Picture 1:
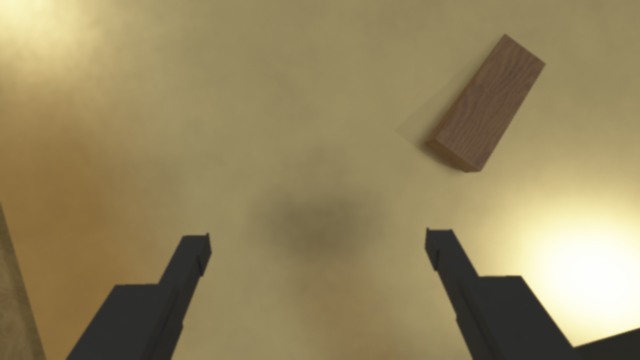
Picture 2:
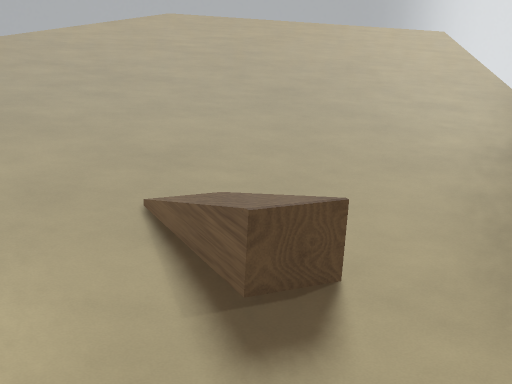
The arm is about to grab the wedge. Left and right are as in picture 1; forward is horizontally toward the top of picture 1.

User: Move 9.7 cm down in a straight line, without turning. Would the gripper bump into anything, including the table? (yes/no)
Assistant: no
